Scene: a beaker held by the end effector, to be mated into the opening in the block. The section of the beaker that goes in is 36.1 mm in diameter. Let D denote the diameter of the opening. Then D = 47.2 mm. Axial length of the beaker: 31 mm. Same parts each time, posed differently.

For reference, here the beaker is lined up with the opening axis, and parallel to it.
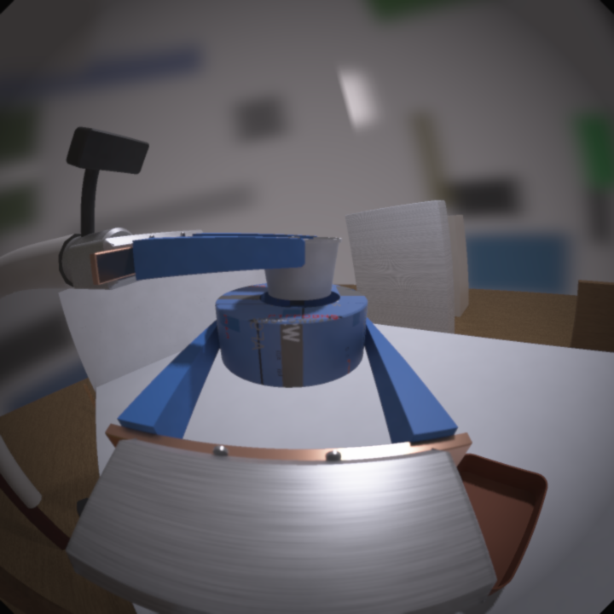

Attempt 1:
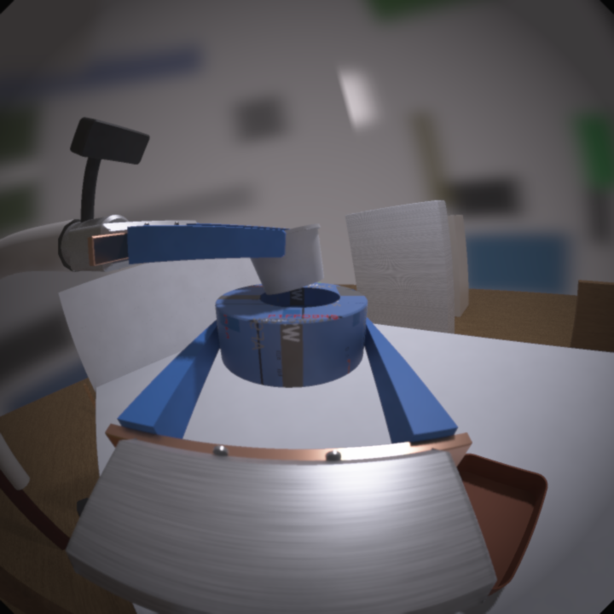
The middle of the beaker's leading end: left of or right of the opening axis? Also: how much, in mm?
2.7 mm left

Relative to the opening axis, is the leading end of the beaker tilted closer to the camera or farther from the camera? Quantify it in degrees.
5 degrees closer

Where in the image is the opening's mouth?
(299, 295)

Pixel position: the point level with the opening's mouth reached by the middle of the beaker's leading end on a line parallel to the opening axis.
(295, 293)

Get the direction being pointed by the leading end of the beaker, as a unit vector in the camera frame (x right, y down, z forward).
[0.26, 0.94, 0.21]

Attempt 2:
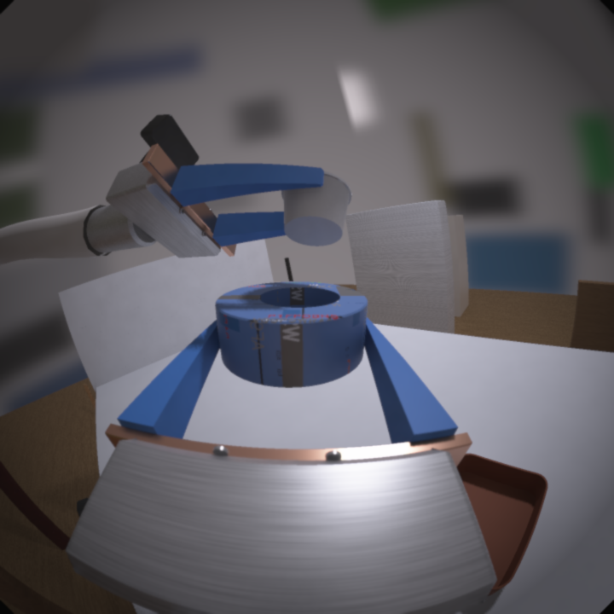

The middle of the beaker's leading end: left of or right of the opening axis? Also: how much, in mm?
8.2 mm right

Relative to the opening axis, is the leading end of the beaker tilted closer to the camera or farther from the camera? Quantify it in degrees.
31 degrees closer

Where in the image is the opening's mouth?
(299, 295)

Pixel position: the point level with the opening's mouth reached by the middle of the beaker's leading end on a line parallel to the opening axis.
(313, 289)

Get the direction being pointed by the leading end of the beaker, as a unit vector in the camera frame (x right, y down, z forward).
[-0.08, 0.96, -0.25]
